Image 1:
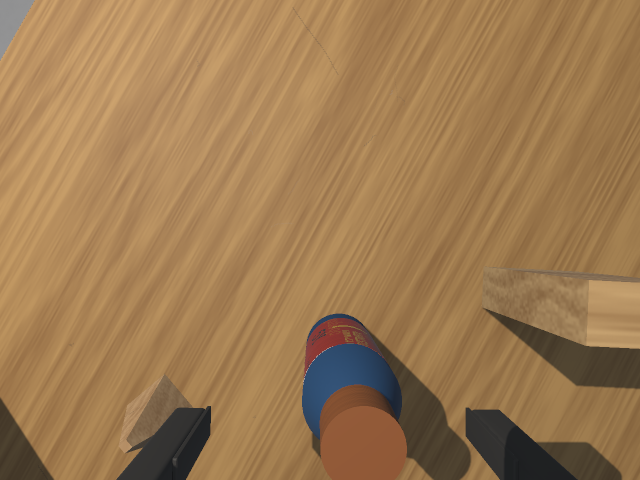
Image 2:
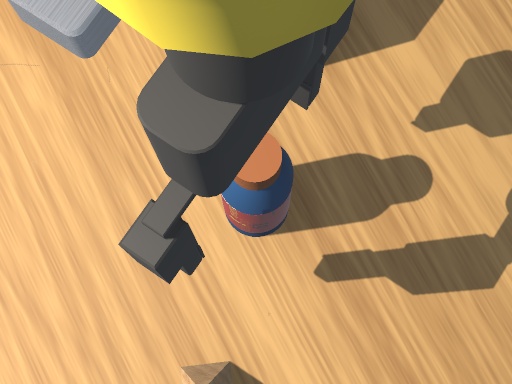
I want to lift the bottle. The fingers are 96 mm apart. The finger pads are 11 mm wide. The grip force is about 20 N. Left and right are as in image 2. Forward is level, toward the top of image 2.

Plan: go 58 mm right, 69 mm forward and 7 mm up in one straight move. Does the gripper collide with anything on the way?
Yes.
